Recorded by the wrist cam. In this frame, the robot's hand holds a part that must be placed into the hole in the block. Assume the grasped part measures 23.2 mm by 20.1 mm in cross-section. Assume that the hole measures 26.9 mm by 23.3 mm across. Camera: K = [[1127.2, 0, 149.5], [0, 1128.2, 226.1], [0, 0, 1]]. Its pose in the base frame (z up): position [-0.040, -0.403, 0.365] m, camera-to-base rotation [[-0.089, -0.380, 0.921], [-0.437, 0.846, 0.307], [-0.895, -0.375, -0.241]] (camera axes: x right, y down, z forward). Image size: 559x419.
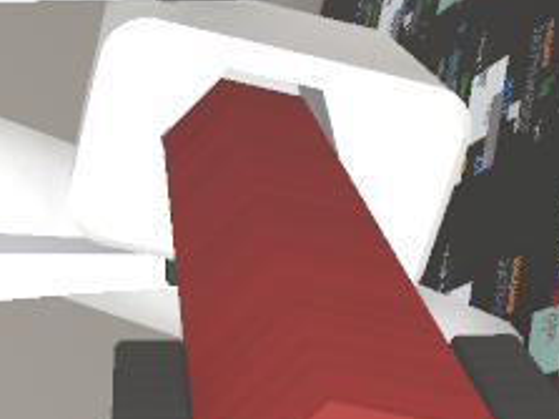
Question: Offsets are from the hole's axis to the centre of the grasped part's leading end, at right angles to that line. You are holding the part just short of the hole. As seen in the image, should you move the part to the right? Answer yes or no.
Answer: Yes

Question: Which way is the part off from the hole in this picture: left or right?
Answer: left

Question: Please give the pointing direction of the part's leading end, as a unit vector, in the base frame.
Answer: [1.00, 0.00, -0.08]

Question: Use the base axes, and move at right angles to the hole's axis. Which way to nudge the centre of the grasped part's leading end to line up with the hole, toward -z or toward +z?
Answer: -z

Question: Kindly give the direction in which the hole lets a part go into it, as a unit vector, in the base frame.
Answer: [1.00, 0.00, -0.08]

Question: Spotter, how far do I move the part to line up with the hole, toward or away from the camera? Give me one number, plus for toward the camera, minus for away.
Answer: -0.9 mm

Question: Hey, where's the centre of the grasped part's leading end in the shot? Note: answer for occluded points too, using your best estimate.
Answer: [242, 155]

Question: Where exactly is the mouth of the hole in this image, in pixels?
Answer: [253, 158]

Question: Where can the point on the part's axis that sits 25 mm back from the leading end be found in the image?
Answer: [262, 217]

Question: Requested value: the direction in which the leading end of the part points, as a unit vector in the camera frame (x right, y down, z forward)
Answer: [-0.02, -0.35, 0.94]

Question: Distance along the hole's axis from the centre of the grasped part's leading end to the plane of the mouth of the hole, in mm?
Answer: 0.2 mm

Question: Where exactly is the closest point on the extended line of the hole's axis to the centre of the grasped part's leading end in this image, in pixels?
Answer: [253, 158]

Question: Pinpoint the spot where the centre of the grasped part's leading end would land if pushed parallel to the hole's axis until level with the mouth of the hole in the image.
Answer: [242, 155]
